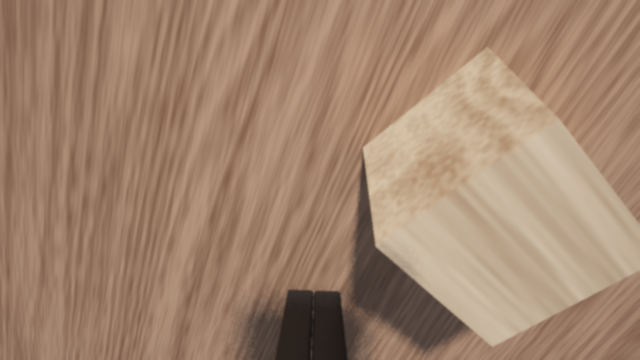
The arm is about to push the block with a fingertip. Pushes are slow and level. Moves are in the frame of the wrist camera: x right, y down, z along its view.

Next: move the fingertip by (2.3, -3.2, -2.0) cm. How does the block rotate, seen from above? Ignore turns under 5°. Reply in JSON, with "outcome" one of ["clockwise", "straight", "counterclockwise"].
{"outcome": "clockwise"}

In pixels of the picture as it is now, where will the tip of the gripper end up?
(422, 187)

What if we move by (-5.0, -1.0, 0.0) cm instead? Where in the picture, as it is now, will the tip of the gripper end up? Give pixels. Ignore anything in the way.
(118, 273)

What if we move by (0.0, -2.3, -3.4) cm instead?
(310, 238)

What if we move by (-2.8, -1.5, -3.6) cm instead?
(152, 287)

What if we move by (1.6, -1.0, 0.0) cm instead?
(377, 270)
